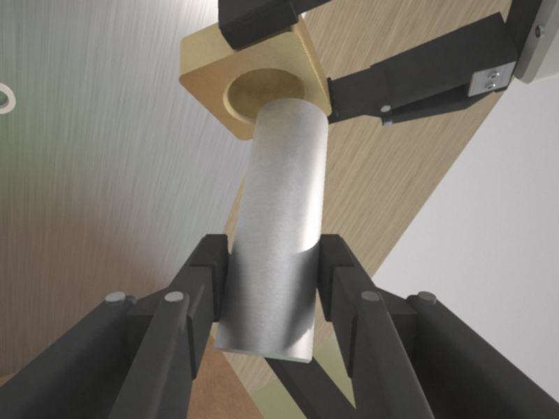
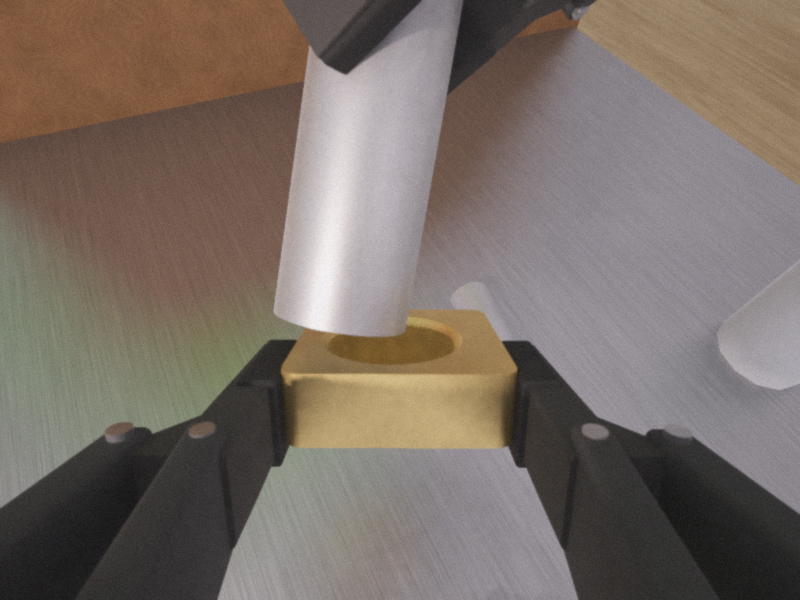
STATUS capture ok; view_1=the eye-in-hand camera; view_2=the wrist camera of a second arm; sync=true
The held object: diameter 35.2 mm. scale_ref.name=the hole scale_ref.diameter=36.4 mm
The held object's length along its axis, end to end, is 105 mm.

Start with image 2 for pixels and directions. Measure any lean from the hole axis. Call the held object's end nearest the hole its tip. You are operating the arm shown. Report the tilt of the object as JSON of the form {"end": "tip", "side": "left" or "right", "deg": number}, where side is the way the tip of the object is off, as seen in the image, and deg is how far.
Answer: {"end": "tip", "side": "left", "deg": 10.0}
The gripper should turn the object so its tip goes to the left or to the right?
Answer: So the tip goes to the right.
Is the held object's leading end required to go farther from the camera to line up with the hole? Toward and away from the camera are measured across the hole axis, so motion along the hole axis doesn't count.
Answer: Yes
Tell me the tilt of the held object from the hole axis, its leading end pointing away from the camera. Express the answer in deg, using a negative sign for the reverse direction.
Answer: -7.3
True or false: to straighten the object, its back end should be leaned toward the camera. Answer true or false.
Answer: true
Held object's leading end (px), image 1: (292, 124)
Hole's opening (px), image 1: (266, 100)
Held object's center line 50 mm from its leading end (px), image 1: (280, 216)
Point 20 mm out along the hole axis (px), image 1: (269, 137)
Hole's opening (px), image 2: (391, 336)
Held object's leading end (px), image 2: (340, 319)
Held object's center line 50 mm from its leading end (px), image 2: (370, 128)
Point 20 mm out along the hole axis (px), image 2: (391, 268)
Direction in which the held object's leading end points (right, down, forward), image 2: [-0.17, 0.98, 0.13]
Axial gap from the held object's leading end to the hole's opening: 7.5 mm
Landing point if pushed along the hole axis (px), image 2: (341, 345)
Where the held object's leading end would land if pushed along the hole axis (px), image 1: (290, 111)
